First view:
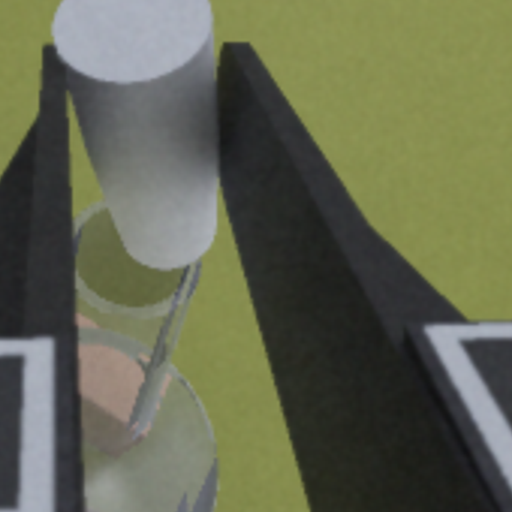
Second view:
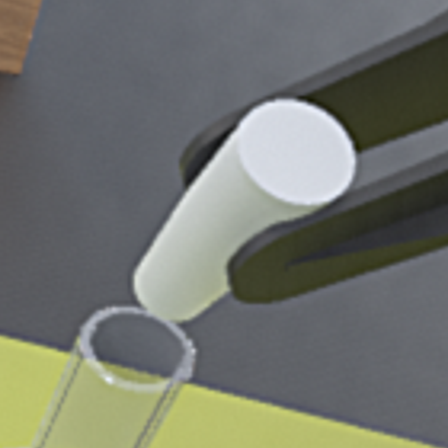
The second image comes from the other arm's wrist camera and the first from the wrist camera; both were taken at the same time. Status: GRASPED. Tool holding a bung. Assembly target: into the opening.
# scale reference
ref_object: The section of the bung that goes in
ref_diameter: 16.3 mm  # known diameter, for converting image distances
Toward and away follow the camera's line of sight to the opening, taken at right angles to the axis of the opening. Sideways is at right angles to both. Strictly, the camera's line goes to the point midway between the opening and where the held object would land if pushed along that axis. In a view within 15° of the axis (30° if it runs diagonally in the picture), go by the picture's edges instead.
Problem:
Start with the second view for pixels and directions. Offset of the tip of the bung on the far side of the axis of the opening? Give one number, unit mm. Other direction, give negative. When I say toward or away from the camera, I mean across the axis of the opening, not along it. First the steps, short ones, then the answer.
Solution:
The second view: tip at (170, 287), opening at (137, 347)
The first view: tip at (168, 226), opening at (131, 254)
Let g be the gap along the axis, d the offset away from the second view's camera, and s the offset to the right in the second view
s ≈ 0.4 mm
In the second view it looks 11.2 mm out along the axis: 0.71 g + 0.7 d = 11.2
In the first view it looks 3.8 mm across the axis (right is positive): 0.91 d - 0.4 s = 3.8
Solving: g = 11.5 mm, d = 4.4 mm
Answer: 4.4

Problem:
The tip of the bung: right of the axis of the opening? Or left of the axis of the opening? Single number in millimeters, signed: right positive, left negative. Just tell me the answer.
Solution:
0.4

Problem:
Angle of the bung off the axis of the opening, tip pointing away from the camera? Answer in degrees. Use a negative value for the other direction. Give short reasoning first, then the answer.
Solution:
Tip at (170, 287)
30 mm back along its center line: (259, 191)
If it were straight, that would be at (238, 151)
The difference has a component of 25.2 px closer to the camera
At about 4.31 px/mm, that's 25.2 / 4.31 = 5.8 mm
Its rear end leans asin(5.8 / 30) = 11° that way, so its tip points farther from the camera
Answer: 11

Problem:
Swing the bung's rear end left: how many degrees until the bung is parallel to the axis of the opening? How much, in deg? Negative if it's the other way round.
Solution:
10
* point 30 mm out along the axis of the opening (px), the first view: (166, 119)
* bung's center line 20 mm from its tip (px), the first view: (152, 135)
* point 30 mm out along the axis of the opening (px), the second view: (199, 222)
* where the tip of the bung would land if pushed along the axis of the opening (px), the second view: (147, 332)
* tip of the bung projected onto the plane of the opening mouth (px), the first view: (154, 273)
